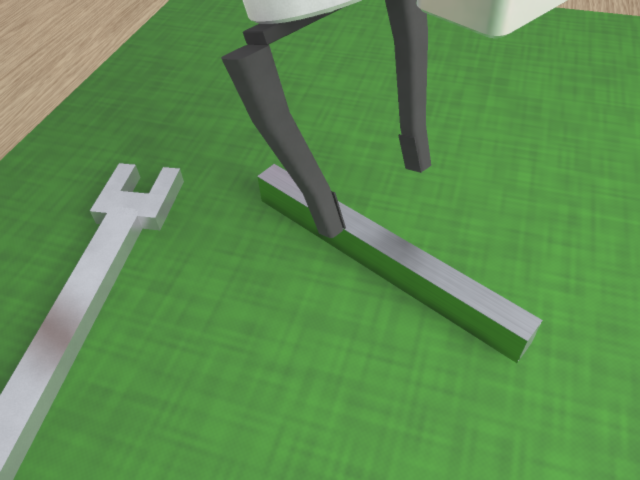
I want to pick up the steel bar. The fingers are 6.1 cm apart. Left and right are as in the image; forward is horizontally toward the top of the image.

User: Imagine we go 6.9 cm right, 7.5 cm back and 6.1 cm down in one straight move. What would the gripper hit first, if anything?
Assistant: The table
